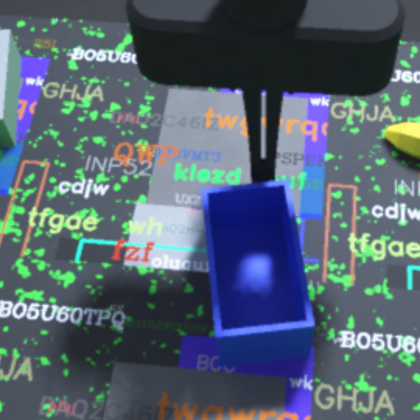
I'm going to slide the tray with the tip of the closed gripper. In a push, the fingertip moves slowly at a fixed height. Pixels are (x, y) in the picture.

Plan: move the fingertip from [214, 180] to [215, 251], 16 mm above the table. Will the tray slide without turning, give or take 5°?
No.
